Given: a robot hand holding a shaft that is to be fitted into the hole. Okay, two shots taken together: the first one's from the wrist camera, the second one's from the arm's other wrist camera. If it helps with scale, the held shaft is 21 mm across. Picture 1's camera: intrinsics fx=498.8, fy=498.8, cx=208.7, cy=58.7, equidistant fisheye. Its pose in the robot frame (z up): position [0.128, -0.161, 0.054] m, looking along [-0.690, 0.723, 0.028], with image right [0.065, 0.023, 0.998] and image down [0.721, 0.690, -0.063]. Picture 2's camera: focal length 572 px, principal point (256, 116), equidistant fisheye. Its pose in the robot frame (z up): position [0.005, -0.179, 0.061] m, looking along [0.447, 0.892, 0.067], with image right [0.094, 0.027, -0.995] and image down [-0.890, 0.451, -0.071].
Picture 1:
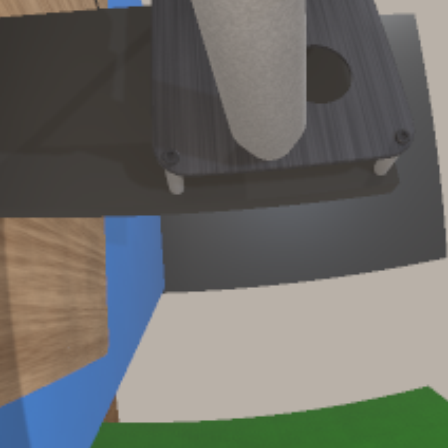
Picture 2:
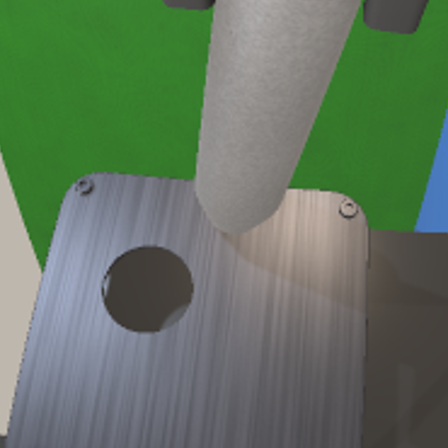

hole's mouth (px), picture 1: (317, 73)
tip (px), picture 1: (270, 138)
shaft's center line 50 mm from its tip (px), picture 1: (255, 34)
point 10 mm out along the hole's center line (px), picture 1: (323, 54)
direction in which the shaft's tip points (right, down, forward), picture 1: [0.17, 0.56, 0.81]
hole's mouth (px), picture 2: (147, 288)
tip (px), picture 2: (234, 208)
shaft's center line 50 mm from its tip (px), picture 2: (264, 88)
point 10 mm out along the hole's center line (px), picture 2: (138, 274)
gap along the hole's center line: 2.3 mm
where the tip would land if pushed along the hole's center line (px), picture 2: (234, 212)
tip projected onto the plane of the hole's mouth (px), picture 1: (269, 141)
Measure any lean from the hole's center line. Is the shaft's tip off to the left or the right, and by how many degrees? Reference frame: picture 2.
The left, 8°
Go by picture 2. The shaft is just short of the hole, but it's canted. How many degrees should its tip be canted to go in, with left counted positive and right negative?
-8°
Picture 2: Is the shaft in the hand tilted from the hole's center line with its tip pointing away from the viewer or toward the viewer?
away
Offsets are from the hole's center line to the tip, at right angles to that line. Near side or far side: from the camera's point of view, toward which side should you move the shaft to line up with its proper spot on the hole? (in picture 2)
Near side
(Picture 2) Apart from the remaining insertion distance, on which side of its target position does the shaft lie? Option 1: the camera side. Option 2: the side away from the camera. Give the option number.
2
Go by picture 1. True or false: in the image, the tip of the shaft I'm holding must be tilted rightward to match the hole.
False
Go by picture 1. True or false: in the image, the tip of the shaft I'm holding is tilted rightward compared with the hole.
True
